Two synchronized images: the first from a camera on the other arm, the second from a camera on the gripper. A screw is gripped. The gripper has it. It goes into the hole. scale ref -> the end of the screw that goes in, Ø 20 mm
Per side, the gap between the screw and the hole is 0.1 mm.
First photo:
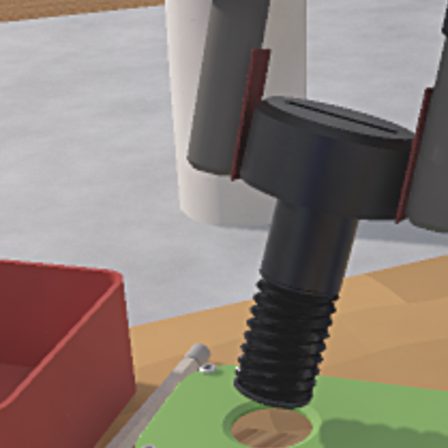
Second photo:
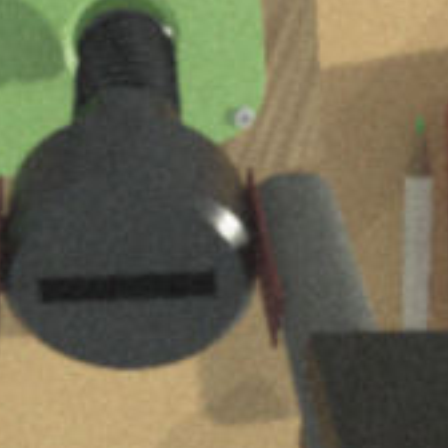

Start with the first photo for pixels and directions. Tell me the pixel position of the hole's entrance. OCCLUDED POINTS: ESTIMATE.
[271, 423]

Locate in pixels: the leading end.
[271, 392]

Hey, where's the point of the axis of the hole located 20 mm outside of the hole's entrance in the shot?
[268, 352]

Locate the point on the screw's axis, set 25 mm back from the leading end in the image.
[296, 295]

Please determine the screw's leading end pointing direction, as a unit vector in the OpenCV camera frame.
[-0.23, 0.90, 0.37]

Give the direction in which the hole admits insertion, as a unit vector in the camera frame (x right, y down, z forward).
[0.04, 0.85, 0.53]

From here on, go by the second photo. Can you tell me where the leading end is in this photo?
[126, 49]

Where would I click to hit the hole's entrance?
[121, 40]

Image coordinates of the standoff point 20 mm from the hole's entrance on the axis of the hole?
[141, 69]

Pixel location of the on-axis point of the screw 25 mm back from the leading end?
[126, 122]

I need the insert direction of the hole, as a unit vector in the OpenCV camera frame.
[-0.14, -0.26, 0.95]

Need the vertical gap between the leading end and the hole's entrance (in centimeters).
0.95

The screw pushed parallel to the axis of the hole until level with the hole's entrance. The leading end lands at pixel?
[117, 36]

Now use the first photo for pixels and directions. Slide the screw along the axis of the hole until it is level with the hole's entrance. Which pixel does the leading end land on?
[273, 426]

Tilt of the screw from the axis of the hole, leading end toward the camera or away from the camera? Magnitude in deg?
9.1 deg toward
